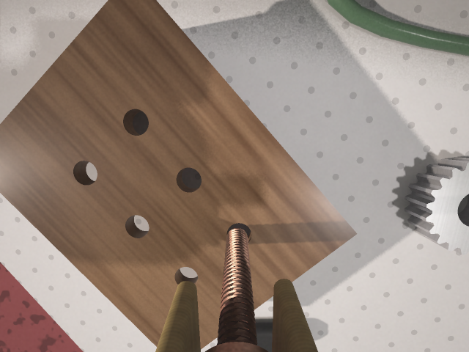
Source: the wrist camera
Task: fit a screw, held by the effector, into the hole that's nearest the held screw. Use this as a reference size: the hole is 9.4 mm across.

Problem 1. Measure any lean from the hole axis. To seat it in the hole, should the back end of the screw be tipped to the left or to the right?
left
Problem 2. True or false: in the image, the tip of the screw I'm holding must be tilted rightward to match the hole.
True
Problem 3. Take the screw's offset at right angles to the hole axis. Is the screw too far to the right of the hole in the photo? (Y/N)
N
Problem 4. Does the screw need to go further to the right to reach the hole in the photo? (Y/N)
Y
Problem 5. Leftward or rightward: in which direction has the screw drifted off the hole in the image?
Leftward
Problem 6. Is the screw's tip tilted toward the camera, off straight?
Yes.
